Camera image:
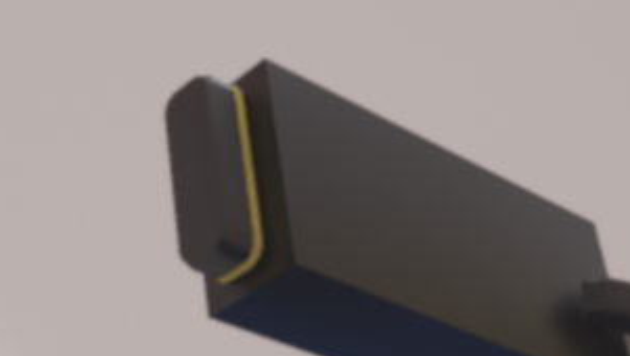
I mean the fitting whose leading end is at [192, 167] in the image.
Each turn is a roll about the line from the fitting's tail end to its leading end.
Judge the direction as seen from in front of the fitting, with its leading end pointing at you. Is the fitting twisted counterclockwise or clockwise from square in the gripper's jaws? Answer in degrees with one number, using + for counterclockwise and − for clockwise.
18
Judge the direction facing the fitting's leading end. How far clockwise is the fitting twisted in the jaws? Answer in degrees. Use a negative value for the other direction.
-18
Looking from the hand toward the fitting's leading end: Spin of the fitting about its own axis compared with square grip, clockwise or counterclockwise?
Clockwise
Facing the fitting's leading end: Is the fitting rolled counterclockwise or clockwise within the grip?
Counterclockwise
